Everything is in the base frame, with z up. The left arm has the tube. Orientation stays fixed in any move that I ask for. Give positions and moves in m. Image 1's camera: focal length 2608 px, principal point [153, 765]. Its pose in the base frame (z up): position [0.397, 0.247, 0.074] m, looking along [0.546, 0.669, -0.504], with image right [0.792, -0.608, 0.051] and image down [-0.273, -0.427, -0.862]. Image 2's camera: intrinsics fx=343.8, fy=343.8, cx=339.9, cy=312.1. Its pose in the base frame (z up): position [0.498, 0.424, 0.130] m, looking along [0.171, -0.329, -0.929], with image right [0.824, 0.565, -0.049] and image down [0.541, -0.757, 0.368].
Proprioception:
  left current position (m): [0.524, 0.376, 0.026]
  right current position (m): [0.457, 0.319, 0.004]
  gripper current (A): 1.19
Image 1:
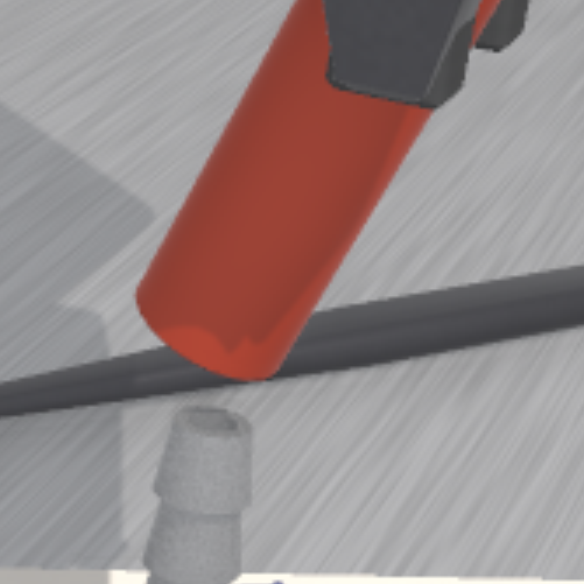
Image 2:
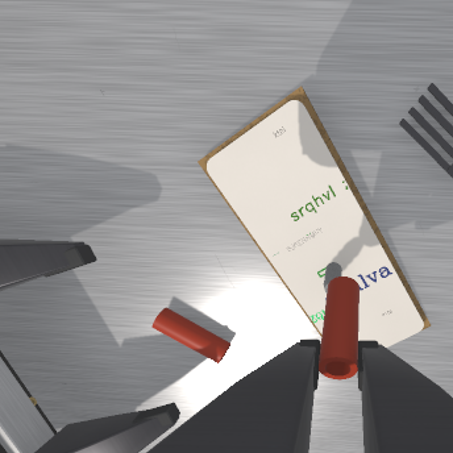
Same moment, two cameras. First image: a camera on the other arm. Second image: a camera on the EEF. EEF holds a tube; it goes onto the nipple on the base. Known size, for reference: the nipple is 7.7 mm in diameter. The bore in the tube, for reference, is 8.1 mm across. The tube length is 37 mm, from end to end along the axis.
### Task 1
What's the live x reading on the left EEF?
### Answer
0.524 m

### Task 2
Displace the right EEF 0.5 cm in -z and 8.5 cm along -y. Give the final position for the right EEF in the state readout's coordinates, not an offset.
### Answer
[0.457, 0.234, -0.001]
